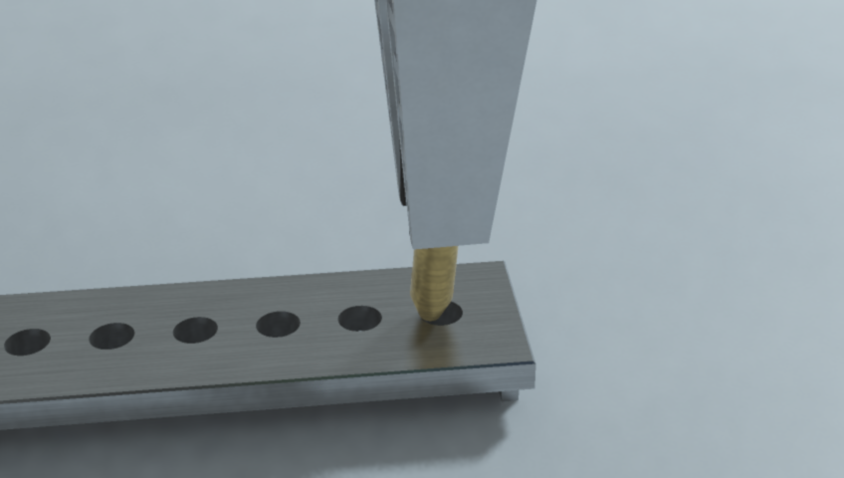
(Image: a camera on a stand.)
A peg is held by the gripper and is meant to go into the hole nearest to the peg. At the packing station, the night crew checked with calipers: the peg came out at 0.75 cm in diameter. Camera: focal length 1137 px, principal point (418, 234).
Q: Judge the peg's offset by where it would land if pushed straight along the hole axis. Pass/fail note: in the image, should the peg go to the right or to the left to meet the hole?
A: To the right

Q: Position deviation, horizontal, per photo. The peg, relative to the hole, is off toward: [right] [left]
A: Left

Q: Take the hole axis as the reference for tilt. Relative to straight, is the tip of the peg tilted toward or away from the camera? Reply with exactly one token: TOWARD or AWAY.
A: AWAY

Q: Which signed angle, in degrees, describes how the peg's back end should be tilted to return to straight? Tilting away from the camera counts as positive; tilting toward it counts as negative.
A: +4°

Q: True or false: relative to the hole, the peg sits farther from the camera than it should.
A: False

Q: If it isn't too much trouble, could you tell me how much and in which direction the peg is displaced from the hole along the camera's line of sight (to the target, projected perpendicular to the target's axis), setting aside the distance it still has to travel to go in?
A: 0.9 mm toward the camera

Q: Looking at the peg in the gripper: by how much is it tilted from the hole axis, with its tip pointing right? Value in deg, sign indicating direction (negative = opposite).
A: -5

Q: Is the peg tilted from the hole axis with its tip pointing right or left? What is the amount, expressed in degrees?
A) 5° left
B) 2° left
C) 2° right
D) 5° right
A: A

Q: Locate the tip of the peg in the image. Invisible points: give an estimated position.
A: (429, 313)

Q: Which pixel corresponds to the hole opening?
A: (440, 312)

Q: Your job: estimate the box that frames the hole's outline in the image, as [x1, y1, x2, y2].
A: [418, 299, 462, 325]

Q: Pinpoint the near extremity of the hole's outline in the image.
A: (441, 325)

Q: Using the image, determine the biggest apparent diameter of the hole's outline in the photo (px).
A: 44

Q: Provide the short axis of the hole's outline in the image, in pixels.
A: 26

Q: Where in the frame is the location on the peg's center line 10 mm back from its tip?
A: (433, 269)

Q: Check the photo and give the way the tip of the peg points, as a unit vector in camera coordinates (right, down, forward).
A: [-0.07, 0.80, 0.59]

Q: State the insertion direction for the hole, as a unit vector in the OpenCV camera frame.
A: [0.02, 0.85, 0.53]

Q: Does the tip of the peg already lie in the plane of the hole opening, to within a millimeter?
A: yes

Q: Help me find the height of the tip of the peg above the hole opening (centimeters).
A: 0.04

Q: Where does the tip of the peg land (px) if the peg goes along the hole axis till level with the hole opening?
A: (429, 315)

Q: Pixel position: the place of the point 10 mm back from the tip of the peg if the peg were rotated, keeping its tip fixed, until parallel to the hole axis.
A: (428, 266)
